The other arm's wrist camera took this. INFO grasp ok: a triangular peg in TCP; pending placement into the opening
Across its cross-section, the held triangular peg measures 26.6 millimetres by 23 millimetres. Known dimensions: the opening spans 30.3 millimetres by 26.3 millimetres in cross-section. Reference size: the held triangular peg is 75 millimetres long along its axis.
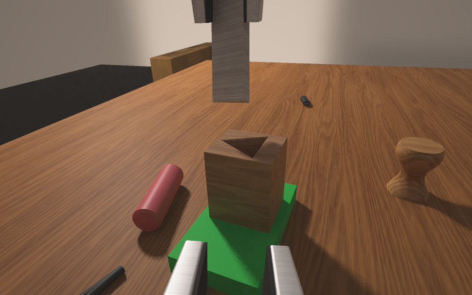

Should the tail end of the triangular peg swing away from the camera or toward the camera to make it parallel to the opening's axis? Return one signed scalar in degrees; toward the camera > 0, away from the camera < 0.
+21

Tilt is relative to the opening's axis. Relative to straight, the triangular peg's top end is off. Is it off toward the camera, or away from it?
away

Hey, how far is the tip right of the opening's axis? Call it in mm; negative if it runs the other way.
-7.6

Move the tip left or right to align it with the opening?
right

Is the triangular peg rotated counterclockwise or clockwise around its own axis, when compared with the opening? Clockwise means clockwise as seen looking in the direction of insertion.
counterclockwise

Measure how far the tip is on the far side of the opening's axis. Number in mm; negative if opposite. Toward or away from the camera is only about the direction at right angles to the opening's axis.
+15.6
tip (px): (235, 102)
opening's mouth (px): (247, 144)
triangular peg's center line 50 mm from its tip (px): (234, 22)
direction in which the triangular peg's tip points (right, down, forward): [0.01, 0.99, 0.11]
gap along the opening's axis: 23.3 mm
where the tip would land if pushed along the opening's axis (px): (236, 134)
